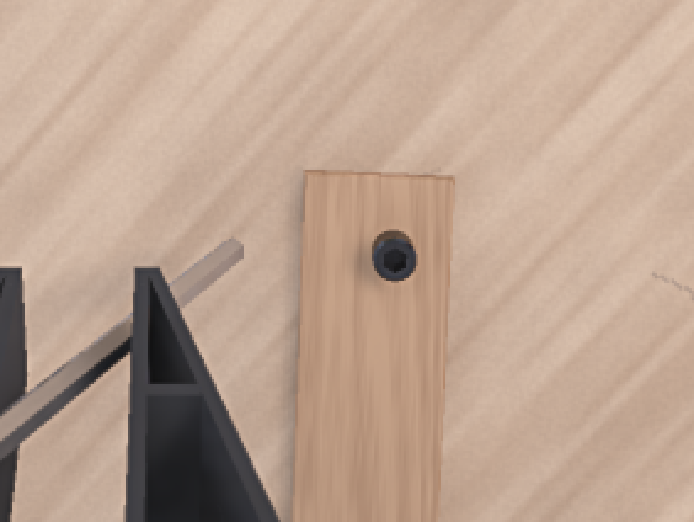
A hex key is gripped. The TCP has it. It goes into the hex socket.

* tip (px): [233, 249]
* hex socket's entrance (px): [395, 260]
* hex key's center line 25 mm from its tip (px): [173, 298]
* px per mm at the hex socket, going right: 6.5
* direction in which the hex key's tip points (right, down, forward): [0.37, -0.12, 0.92]
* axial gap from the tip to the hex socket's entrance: 12.1 mm
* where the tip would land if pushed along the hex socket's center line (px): [238, 230]
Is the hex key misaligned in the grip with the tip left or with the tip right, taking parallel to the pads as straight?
right
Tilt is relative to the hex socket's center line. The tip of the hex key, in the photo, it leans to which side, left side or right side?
right
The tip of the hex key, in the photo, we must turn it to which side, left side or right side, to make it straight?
left
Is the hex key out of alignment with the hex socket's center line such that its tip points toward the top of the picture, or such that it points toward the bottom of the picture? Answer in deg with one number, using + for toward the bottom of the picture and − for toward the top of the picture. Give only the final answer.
-1
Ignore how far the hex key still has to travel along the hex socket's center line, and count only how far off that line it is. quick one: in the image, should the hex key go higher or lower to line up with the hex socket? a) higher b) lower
b
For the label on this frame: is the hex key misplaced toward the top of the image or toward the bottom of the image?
Top
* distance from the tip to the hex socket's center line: 24.8 mm
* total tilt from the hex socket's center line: 15 degrees
